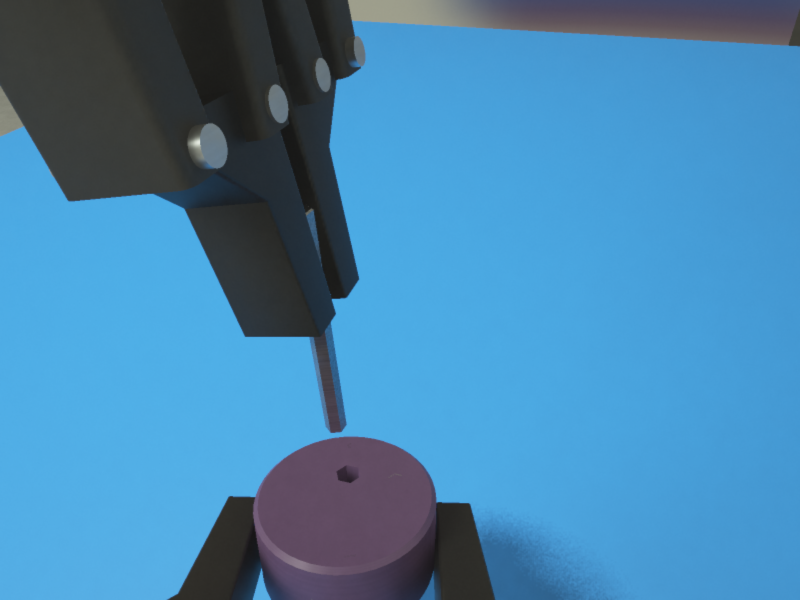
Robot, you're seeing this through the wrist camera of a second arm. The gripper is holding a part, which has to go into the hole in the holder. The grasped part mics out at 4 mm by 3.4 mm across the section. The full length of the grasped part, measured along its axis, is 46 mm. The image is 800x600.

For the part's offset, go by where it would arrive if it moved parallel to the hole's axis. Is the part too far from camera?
Yes

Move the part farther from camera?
No

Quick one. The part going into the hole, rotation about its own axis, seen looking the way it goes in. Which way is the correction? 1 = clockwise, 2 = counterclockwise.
1

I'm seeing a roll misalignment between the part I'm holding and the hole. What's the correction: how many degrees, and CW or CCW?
21° CW

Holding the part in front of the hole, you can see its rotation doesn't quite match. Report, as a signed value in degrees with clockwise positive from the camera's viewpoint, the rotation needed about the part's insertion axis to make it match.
+21 degrees

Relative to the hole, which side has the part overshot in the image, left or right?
Left

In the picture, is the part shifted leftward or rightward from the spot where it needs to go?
It's shifted leftward.

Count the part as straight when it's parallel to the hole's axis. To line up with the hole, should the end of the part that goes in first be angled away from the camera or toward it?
toward

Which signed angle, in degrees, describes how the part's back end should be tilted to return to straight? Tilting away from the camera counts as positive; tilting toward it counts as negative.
+7°

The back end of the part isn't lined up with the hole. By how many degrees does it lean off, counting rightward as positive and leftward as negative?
-4°
